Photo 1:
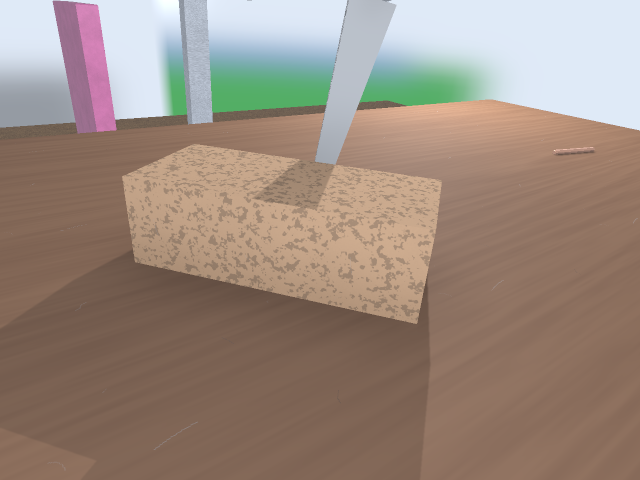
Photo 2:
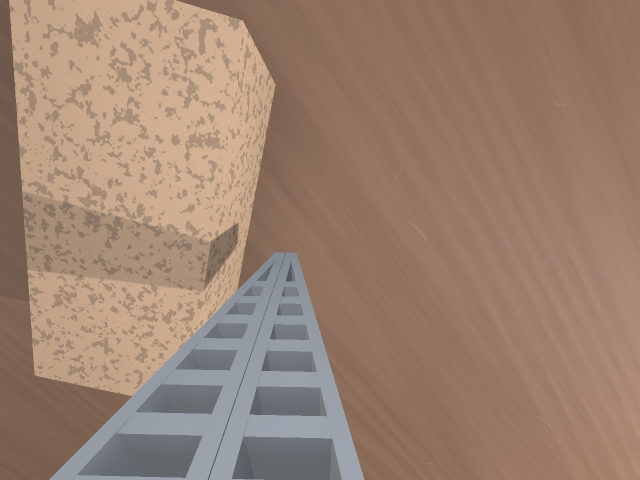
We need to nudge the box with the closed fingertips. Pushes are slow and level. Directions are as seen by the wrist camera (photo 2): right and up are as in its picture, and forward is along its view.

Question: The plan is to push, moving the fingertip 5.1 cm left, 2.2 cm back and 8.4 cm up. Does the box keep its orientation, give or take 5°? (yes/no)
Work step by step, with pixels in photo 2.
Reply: The push goes from [286, 265] to [130, 29].
In photo 2, it goes mostly up.
The center of mass is at [161, 221]. Projected to the push's height, it's at [142, 227].
The push's line passes right of the center of mass.
Pushing up, right of the center of mass, turns it counterclockwise.
Answer: no
